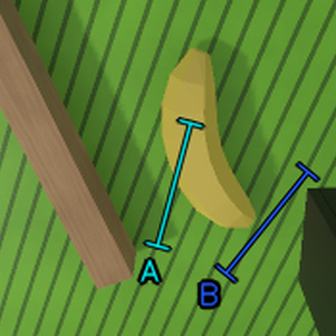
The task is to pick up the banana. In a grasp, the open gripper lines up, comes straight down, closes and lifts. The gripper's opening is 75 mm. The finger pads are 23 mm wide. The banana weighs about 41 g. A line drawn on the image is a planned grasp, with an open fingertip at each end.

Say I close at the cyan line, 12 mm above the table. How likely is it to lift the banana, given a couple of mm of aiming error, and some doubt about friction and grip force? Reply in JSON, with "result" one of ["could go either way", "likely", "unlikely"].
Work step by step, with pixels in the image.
Open fingertips: (157, 245) and (190, 123)
Way in: a finger hits the banana at (204, 133).
Answer: {"result": "unlikely"}
